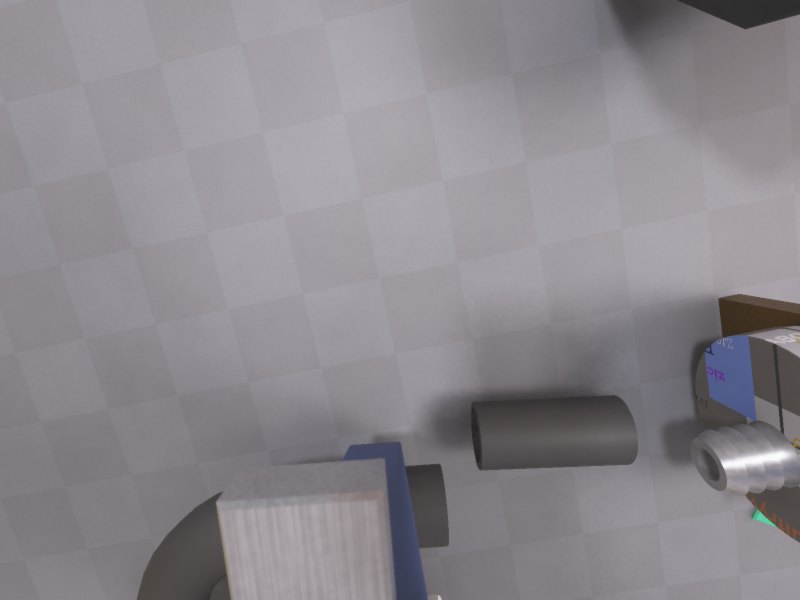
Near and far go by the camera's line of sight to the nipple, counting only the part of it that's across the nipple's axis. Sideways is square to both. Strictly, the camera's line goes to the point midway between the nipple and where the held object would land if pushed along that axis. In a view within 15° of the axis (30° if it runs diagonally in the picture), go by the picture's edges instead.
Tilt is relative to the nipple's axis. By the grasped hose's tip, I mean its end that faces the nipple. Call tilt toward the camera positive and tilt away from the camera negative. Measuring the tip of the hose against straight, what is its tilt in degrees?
-7.3°
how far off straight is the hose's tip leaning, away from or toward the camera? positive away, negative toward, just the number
+7.3°
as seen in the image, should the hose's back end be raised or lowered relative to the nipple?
it should be lowered.
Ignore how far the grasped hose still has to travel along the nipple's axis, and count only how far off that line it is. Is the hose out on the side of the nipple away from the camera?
Yes
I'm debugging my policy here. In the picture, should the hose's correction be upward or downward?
Downward
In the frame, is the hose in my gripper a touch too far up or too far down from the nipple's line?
up
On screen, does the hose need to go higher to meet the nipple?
No
